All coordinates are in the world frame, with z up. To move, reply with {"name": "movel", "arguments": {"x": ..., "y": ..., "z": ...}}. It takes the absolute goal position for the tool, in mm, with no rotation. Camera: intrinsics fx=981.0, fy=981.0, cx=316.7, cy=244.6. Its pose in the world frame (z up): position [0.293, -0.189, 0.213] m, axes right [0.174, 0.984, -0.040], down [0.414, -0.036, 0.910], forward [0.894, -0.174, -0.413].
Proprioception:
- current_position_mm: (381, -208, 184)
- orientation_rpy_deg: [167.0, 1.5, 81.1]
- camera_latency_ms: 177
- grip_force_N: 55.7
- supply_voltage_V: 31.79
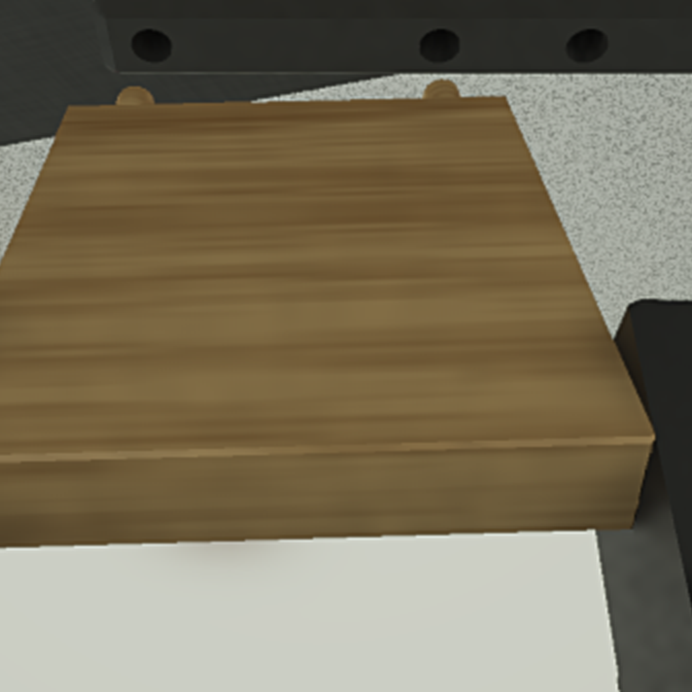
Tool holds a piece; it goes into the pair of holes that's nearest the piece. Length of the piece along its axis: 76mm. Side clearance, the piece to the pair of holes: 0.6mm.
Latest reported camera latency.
177 ms

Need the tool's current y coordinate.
-208 mm

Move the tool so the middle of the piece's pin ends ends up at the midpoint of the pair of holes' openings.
{"name": "movel", "arguments": {"x": 384, "y": -208, "z": 173}}
